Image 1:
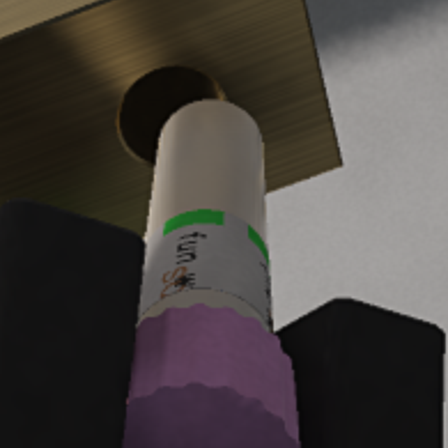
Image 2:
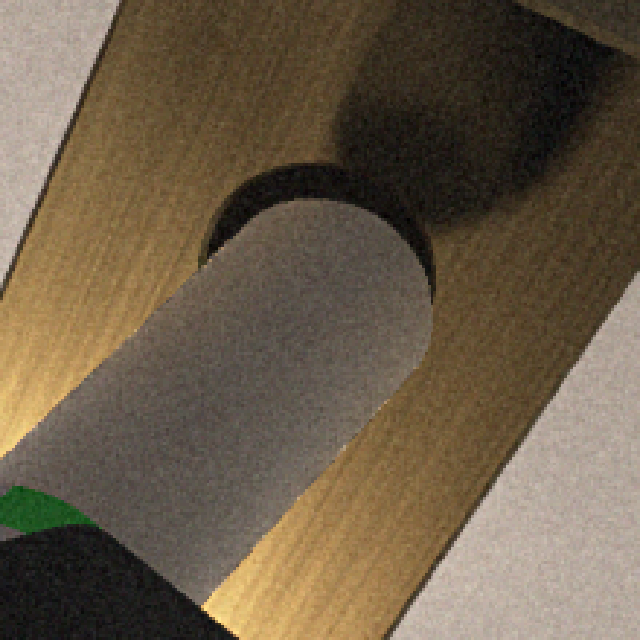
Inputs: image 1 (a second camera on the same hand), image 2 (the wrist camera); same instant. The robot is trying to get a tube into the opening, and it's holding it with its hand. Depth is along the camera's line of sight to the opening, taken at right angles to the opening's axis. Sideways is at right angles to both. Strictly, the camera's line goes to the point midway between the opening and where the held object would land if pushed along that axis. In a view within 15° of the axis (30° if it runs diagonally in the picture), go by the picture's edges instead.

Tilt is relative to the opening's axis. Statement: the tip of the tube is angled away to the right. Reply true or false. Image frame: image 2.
true
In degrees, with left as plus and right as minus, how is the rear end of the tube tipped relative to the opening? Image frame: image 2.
+11°
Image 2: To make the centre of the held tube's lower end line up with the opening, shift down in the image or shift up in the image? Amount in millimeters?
Down, 2 mm
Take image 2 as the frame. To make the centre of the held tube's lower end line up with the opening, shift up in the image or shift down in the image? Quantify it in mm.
Down, 2 mm
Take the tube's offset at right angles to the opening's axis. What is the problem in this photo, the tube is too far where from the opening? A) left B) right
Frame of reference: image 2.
B
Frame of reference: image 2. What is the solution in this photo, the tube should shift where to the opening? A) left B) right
A
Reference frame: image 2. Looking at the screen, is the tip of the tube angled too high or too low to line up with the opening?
Too high
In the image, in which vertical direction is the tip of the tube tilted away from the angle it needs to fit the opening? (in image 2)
Up
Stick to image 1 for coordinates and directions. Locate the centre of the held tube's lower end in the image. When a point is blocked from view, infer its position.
(210, 146)
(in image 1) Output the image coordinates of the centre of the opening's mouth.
(172, 118)
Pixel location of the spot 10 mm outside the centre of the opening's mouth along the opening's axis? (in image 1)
(189, 162)
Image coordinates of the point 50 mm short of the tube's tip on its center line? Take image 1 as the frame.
(198, 427)
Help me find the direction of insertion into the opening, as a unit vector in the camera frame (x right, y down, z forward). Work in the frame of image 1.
[-0.13, -0.62, 0.77]
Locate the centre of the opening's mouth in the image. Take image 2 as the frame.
(313, 277)
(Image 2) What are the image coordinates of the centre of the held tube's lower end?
(334, 292)
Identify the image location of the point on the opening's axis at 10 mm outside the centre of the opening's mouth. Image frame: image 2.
(258, 361)
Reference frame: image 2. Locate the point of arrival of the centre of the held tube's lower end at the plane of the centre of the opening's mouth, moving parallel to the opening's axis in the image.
(364, 245)
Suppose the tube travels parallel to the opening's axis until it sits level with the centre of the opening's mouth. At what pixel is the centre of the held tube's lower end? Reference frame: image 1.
(200, 121)
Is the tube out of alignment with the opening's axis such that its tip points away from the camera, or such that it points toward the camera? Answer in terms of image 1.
Away
